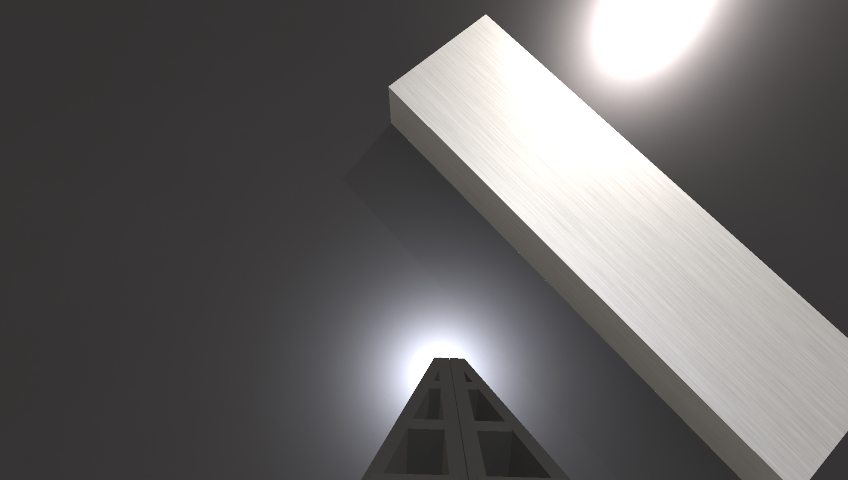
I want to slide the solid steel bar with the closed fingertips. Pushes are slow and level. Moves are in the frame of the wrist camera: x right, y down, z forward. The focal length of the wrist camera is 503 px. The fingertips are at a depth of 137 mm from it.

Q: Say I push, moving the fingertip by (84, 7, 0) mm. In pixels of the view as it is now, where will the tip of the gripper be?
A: (757, 405)

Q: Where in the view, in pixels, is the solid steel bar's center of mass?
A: (605, 231)

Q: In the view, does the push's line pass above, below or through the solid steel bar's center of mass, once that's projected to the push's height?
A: Below it

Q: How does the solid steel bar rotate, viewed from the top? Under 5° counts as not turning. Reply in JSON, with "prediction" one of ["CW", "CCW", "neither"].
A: {"prediction": "CCW"}
